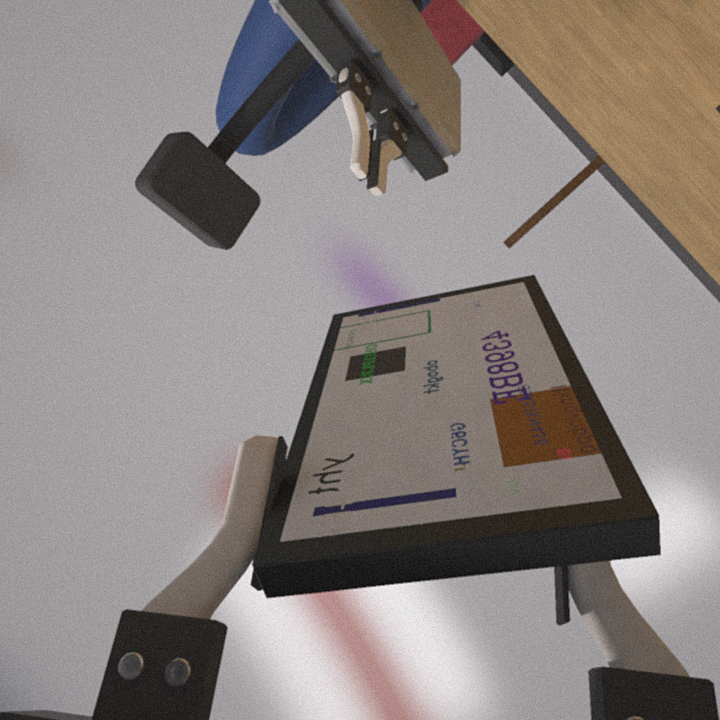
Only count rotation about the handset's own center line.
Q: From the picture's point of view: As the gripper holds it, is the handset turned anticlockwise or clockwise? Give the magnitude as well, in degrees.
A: 15 degrees anticlockwise

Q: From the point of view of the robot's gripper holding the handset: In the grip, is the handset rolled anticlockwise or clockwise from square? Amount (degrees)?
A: 15 degrees anticlockwise

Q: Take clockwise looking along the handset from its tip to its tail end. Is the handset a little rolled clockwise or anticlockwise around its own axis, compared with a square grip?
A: clockwise
